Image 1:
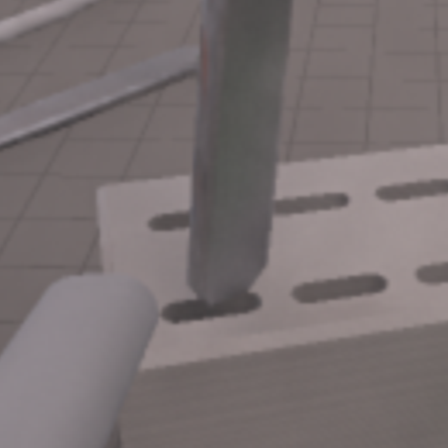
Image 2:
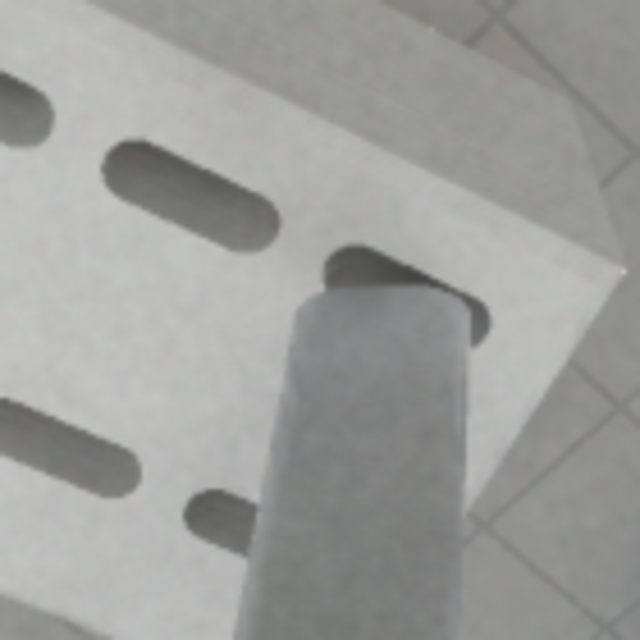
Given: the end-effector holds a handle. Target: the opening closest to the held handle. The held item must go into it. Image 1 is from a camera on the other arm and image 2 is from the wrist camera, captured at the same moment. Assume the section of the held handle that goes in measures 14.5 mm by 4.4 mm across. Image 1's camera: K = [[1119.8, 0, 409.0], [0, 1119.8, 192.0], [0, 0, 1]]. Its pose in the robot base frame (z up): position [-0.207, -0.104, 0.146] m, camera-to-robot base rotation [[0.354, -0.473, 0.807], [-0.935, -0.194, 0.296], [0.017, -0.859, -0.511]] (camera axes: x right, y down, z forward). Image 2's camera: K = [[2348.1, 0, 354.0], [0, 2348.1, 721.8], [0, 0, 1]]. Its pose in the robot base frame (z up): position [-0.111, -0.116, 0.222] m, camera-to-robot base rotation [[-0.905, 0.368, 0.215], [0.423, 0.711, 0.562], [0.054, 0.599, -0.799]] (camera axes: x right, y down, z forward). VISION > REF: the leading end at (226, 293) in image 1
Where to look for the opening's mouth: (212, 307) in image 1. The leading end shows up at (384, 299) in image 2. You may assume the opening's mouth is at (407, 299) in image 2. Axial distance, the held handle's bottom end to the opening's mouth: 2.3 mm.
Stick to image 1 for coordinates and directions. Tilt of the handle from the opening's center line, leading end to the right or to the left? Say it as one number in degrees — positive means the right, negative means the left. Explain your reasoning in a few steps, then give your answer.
Leading end at (226, 293)
30 mm back along its center line: (240, 119)
If it were straight, that would be at (212, 119)
The difference has a component of 27.7 px to the right
At about 7.16 px/mm, that's 27.7 / 7.16 = 3.9 mm
Its back end leans asin(3.9 / 30) = 7° that way, so its leading end points to the left
=> -7
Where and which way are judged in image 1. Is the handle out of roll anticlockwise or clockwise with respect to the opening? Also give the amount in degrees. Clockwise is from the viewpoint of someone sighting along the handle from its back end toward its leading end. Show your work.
Across its leading end, its midline runs from (203, 302) to (248, 284)
Matched to the opening, that would run from (198, 294) to (254, 291)
So it's rolled about 30° anticlockwise
=> 30° anticlockwise
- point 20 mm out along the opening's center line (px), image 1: (201, 196)
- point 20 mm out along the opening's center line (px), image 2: (425, 415)
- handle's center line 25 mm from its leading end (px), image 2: (369, 430)
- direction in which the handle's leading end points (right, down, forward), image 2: [0.06, -0.54, 0.84]
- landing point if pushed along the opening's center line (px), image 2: (382, 287)
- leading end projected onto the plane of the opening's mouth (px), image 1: (227, 305)
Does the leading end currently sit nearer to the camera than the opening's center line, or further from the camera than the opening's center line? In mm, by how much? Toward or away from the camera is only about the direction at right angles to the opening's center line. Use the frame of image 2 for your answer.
1.5 mm nearer
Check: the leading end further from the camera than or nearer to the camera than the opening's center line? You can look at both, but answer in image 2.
nearer
